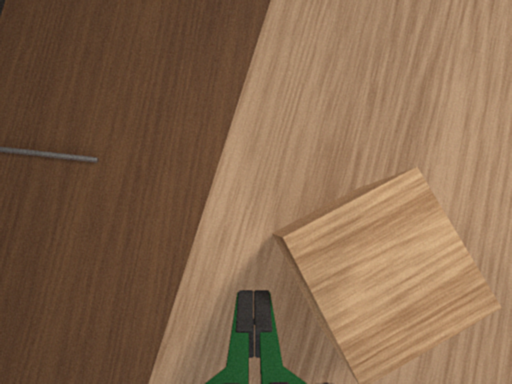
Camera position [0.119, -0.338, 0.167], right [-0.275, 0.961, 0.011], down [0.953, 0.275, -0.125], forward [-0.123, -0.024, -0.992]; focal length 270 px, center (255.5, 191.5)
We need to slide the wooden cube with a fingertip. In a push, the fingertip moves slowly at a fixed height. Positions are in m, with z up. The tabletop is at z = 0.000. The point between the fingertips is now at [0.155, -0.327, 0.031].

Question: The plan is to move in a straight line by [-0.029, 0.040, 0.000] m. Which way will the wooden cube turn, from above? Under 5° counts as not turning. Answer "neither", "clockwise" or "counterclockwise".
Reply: neither
